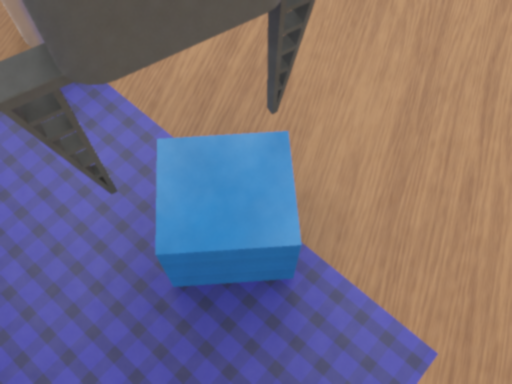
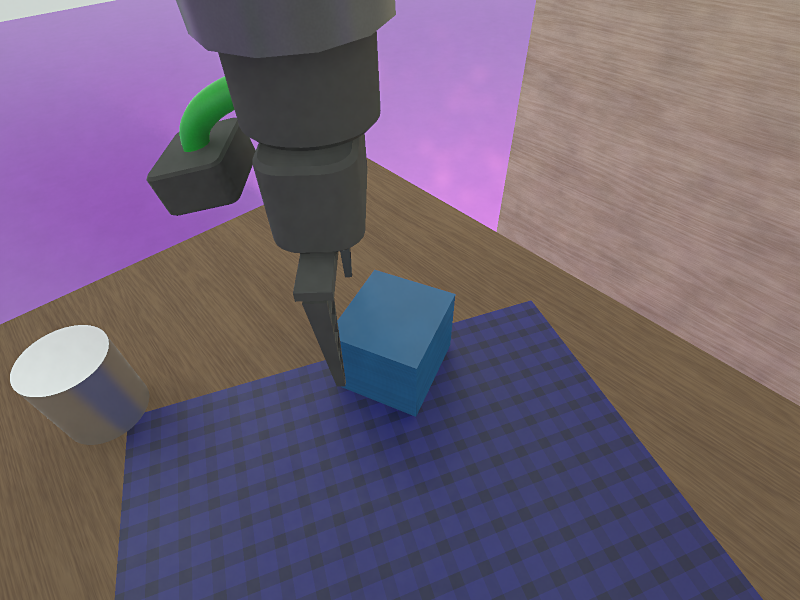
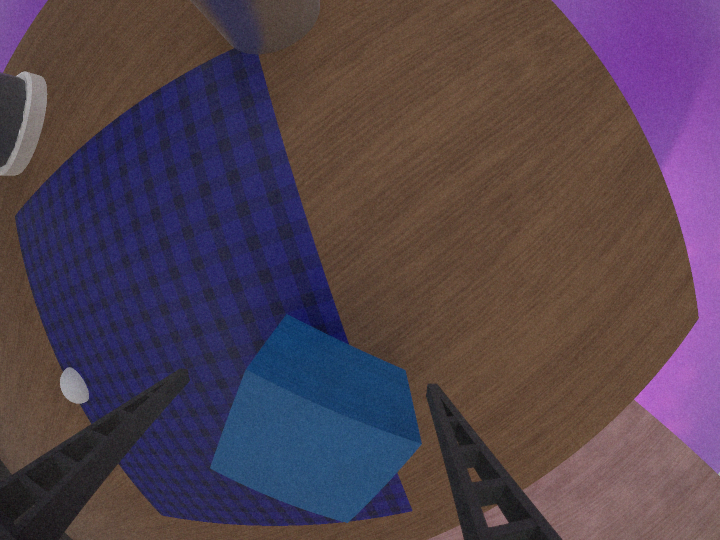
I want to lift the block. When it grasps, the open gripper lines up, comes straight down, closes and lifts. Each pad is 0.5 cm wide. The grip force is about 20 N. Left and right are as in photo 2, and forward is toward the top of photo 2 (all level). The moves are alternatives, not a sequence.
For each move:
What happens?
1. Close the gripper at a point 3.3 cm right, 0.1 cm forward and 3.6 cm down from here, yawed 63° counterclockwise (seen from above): It's held firmly, and lifts cleanly.
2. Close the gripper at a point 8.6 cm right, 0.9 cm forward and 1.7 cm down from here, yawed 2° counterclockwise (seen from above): The fingers miss it, and close on air.
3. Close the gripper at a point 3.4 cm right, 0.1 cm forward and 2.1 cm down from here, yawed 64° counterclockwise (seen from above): It's held firmly, and lifts cleanly.
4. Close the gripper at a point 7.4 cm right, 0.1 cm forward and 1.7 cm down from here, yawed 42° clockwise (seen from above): A finger hits the block on the way in.
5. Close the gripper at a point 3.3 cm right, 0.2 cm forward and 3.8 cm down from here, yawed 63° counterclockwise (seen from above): It's held firmly, and lifts cleanly.
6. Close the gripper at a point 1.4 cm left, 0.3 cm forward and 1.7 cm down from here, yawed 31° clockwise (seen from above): The fingers miss it, and close on air.
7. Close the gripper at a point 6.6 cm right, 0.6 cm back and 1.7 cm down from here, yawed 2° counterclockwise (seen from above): It slips out as the fingers close.
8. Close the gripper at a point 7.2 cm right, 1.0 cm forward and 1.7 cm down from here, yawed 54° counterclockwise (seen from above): A finger hits the block on the way in.
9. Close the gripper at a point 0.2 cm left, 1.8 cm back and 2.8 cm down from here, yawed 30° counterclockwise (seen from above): It slips out as the fingers close.
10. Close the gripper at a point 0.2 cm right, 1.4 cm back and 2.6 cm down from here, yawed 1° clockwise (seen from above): It slips out as the fingers close.
